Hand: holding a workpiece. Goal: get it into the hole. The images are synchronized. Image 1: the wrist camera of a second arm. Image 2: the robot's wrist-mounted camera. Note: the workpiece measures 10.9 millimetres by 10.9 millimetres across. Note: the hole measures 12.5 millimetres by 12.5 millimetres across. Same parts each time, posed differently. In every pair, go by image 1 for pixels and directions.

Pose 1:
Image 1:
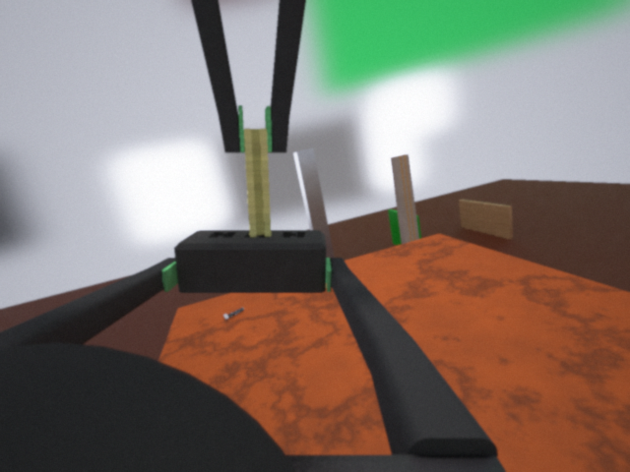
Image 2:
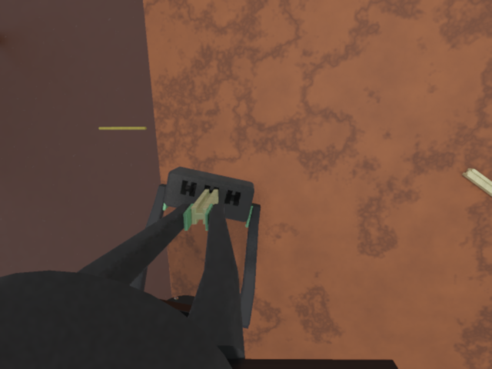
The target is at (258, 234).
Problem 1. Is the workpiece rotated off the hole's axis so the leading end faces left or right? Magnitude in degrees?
0°

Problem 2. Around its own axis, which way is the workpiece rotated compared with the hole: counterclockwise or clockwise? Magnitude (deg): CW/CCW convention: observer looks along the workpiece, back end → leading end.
Counterclockwise, 13°

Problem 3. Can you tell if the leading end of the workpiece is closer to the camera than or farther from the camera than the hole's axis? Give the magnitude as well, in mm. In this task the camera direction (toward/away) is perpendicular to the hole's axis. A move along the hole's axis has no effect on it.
Closer, 2.0 mm

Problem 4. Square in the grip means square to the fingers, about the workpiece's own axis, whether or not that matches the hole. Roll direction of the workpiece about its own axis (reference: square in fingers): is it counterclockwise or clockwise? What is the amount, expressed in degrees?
0°

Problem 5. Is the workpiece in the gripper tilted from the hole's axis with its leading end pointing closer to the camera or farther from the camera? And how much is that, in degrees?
0°
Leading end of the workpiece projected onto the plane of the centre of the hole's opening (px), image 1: (260, 235)
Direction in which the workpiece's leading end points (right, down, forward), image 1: [0.00, 0.97, 0.25]

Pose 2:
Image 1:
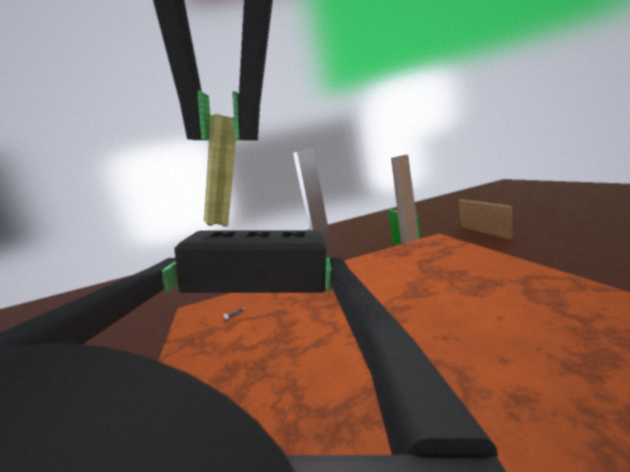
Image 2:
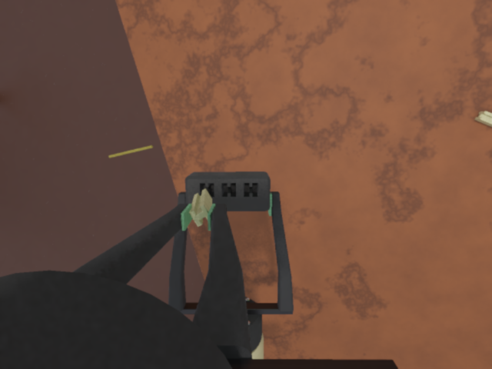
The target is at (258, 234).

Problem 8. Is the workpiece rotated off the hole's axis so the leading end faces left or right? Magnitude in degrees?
Left, 9°

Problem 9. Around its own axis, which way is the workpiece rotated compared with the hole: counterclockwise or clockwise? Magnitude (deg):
Counterclockwise, 29°

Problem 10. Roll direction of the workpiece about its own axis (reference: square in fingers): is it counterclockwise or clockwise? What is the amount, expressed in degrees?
Counterclockwise, 29°
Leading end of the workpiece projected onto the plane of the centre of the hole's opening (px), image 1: (216, 236)
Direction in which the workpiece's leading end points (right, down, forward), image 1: [-0.15, 0.96, 0.22]
